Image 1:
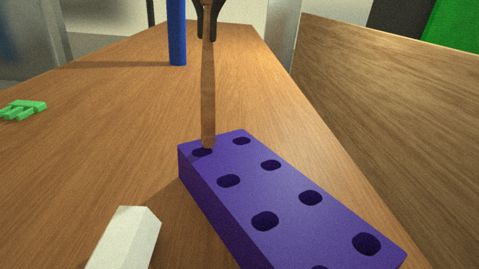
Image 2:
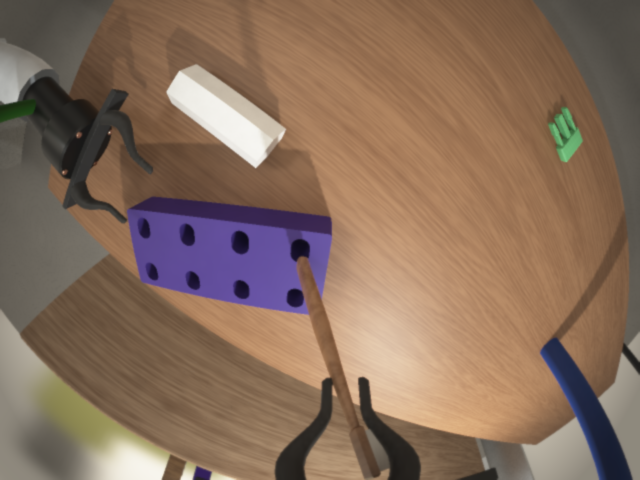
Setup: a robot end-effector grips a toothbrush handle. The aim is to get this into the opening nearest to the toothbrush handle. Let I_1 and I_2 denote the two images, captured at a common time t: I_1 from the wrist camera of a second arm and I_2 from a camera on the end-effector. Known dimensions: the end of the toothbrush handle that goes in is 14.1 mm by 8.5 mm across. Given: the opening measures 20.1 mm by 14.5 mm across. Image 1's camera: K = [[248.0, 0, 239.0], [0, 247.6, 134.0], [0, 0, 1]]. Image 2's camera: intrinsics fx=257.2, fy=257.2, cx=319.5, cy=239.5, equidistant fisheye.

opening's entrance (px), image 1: (202, 151)
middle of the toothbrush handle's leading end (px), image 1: (208, 147)
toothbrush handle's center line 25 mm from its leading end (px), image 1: (208, 121)
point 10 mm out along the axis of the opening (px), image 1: (202, 142)
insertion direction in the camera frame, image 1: [-0.08, 0.87, 0.49]
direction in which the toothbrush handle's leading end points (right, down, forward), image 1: [-0.02, 0.98, 0.19]
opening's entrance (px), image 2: (300, 251)
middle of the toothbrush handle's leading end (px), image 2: (301, 261)
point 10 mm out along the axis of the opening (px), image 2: (298, 257)
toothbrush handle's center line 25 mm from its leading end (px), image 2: (308, 283)
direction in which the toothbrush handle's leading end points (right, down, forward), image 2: [-0.24, -0.55, 0.80]
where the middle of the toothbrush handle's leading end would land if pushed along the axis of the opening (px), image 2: (301, 259)
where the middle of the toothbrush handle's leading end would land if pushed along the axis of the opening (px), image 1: (208, 148)

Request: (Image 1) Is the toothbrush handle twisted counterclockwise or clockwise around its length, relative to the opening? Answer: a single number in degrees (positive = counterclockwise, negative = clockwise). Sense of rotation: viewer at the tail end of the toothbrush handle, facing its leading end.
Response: -1

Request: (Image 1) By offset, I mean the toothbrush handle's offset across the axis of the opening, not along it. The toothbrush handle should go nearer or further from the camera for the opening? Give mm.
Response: Nearer, 5.0 mm.

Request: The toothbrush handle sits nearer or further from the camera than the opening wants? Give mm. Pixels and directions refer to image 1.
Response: Further, 5.0 mm.

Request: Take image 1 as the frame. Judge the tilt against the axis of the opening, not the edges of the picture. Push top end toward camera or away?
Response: toward

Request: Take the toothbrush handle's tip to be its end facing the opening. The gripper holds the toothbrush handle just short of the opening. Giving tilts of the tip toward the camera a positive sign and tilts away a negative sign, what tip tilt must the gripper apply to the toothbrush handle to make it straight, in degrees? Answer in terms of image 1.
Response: -19°

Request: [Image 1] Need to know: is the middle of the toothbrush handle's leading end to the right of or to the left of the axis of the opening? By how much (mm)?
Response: 5.7 mm right

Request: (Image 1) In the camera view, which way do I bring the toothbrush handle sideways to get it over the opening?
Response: To the left

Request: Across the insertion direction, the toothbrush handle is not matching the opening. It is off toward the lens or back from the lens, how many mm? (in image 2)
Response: Back from the lens, 7.2 mm.

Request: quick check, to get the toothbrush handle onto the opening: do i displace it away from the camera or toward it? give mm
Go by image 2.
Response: toward the camera, 7.2 mm
